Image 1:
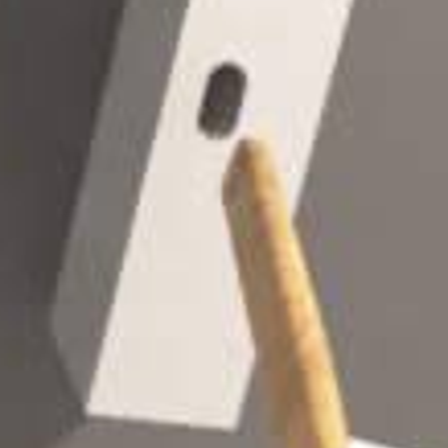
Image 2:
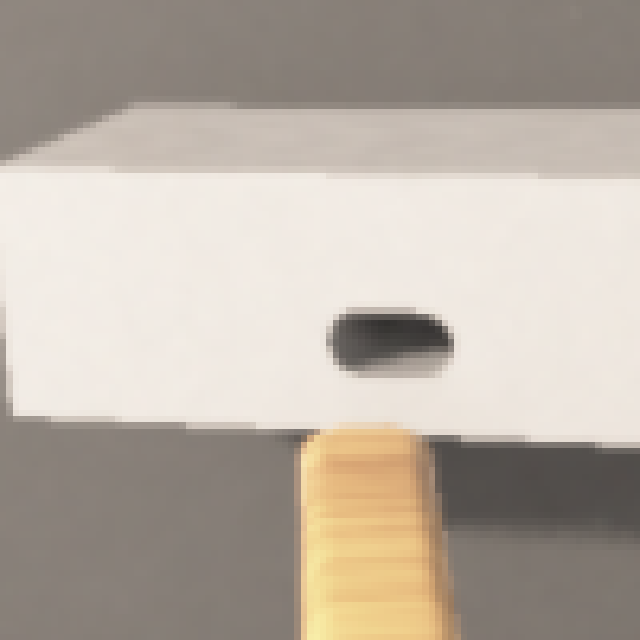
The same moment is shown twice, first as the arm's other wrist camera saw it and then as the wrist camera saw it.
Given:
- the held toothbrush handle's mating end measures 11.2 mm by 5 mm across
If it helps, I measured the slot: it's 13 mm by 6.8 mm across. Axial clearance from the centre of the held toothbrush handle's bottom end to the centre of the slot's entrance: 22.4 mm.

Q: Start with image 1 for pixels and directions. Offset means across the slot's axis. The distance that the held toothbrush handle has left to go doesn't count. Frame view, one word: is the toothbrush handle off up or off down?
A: down
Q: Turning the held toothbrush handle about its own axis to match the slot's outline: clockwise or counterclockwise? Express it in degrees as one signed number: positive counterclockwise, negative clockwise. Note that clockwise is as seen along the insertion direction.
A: +1
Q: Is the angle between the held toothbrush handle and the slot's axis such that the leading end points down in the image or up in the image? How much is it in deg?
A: up, 15°
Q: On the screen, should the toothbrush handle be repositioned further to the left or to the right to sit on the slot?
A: It should be repositioned further to the right.
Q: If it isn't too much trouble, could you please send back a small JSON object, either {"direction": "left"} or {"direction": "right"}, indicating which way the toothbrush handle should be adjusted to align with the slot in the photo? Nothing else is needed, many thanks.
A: {"direction": "right"}
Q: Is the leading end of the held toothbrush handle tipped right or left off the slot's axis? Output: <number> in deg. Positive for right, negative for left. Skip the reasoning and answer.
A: +9
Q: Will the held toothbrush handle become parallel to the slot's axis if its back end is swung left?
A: no
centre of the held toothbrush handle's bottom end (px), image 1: (241, 157)
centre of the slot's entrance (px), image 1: (222, 102)
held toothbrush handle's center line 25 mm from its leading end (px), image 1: (266, 258)
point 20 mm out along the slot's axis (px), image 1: (259, 132)
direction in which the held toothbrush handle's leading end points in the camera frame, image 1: [-0.18, -0.52, 0.83]
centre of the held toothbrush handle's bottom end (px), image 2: (365, 440)
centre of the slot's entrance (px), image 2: (390, 344)
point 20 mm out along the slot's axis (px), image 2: (332, 403)
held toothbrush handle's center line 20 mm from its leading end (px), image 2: (372, 533)
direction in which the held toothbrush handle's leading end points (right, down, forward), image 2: [-0.05, -0.40, 0.91]
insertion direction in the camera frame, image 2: [0.25, -0.33, 0.91]
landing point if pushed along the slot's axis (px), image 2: (427, 371)
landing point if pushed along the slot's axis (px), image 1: (201, 120)
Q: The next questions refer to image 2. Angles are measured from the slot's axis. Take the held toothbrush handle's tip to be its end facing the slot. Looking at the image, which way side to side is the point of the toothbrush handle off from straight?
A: Left
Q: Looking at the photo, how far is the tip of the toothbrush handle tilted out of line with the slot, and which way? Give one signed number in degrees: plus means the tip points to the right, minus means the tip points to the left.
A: -18°
